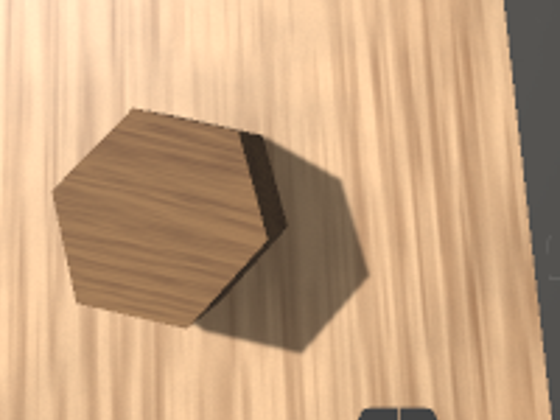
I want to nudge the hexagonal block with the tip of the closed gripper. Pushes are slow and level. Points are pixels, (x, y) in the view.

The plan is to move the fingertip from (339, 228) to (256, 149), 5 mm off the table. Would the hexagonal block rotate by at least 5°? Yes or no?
Yes
